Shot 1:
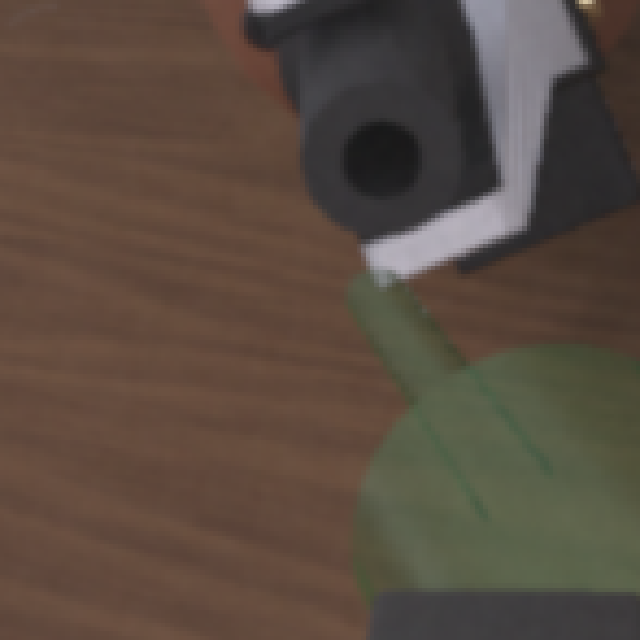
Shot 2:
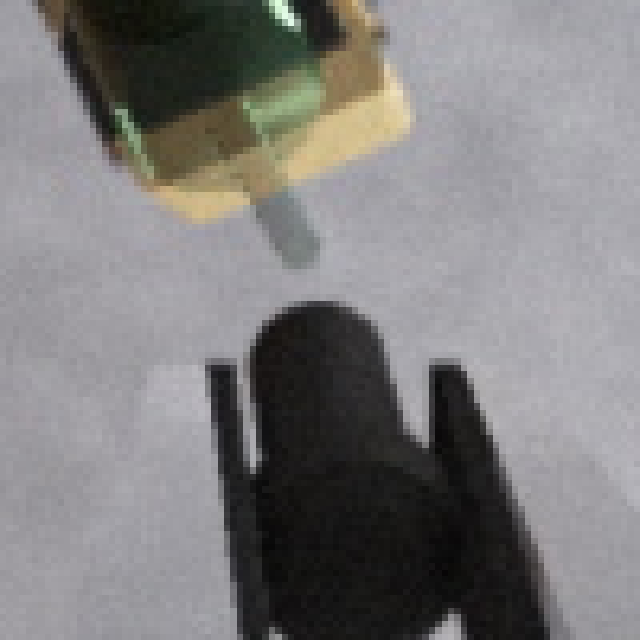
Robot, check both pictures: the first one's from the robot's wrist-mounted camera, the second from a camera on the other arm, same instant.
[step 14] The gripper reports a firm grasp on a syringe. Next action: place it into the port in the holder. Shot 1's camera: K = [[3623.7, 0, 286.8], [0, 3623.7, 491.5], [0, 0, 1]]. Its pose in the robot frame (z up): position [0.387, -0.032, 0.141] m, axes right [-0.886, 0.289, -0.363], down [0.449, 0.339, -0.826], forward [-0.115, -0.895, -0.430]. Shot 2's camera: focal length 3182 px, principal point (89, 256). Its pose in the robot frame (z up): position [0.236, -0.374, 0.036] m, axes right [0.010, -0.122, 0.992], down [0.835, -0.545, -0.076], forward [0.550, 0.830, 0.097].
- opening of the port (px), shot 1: (382, 160)
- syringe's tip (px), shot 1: (375, 295)
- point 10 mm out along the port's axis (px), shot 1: (385, 211)
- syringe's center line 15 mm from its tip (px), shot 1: (468, 425)
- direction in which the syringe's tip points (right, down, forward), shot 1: [-0.25, -0.43, 0.87]
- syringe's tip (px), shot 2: (301, 253)
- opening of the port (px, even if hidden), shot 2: (317, 367)
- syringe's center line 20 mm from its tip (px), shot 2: (234, 127)
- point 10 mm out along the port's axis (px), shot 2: (306, 315)
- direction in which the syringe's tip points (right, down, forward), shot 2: [0.19, 0.48, -0.86]
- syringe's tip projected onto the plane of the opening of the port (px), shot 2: (326, 376)
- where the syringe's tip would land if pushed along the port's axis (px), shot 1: (366, 154)
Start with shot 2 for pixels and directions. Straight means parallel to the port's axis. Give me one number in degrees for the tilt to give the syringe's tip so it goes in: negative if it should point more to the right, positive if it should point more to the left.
+9°
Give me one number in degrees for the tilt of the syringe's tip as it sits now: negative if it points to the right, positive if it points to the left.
-9°
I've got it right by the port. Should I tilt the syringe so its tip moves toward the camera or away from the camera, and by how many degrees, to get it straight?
Tip toward the camera, 14°
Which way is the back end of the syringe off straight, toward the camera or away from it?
Toward the camera, by 14°.
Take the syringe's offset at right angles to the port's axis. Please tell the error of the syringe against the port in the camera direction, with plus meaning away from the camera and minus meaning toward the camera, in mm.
+0.7 mm
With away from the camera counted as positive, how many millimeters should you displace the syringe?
-0.7 mm
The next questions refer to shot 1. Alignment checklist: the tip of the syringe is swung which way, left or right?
left
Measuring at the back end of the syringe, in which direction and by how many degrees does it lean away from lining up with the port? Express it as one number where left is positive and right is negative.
-14°
